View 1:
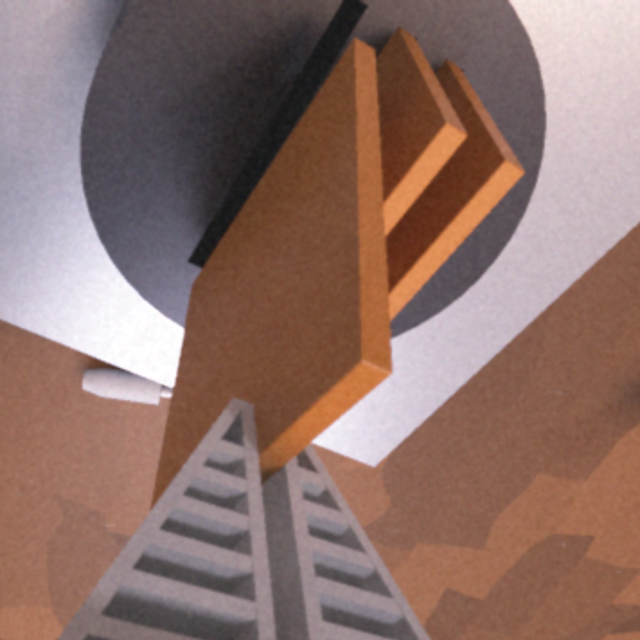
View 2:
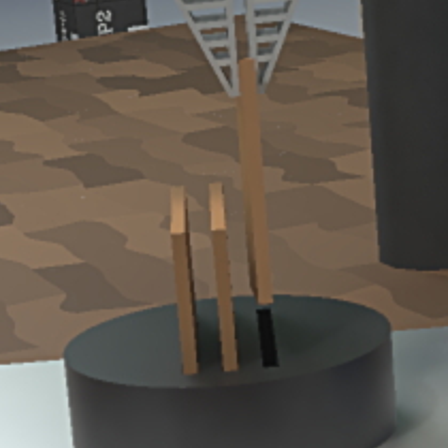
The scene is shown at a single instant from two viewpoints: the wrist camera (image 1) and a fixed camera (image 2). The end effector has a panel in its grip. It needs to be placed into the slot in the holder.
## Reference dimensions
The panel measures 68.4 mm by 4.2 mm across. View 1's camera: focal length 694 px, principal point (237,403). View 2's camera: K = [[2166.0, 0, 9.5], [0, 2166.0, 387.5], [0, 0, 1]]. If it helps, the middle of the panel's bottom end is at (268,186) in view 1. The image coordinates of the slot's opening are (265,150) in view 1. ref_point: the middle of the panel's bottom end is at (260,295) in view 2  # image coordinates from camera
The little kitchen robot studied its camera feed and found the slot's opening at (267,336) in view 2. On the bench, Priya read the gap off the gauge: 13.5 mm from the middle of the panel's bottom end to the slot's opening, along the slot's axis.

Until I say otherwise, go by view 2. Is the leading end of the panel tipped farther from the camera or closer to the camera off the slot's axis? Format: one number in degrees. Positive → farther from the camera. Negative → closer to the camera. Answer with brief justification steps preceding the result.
If it were straight, the panel would be seen about 75° from end-on
It's seen about 85° from end-on
Its tail end leans 85 - 75 = 10° farther from the camera, so its leading end points closer to the camera
Answer: -10

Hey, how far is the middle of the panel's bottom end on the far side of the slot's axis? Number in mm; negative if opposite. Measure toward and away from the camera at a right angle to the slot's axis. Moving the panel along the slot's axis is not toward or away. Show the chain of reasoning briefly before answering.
View 2: leading end at (260,295), slot at (267,336)
View 1: leading end at (268,186), slot at (265,150)
Let g be the gap along the axis, d the offset away from view 2's camera, and s the offset to the right in view 2
s ≈ -0.9 mm
In view 2 it looks 13.3 mm out along the axis: 0.96 g + 0.27 d = 13.3
In view 1 it looks 7.1 mm out along the axis: 0.42 g + 0.74 d - 0.52 s = 7.1
Solving: g = 13.5 mm, d = 1.3 mm
Answer: 1.3

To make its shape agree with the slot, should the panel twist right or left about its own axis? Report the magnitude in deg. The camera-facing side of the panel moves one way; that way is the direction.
1° left

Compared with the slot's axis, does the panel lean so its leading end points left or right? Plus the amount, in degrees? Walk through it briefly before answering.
Leading end at (260,295)
50 mm back along its center line: (248,137)
If it were straight, that would be at (248,140)
The difference has a component of 0.9 px right
At about 3.21 px/mm, that's 0.9 / 3.21 = 0.3 mm
Its tail end leans asin(0.3 / 50) = 0° that way
Answer: 0°
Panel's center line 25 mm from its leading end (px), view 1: (259,267)
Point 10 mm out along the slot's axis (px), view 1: (267,171)
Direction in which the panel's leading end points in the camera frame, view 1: [0.09, -0.80, 0.60]
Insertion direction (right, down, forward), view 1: [0.00, -0.70, 0.71]
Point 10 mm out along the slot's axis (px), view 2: (264,306)
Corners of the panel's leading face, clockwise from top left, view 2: (249,287), (262,286), (272,303), (258,304)
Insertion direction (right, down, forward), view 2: [0.11, 0.95, 0.28]
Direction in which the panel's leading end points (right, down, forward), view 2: [0.09, 0.99, 0.12]
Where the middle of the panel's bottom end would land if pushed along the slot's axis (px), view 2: (264,335)
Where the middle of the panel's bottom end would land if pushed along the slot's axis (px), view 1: (266,157)

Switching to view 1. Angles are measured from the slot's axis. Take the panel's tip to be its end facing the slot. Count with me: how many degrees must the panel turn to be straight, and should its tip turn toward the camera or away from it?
8 degrees, away from the camera.

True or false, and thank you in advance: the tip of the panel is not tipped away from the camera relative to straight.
True
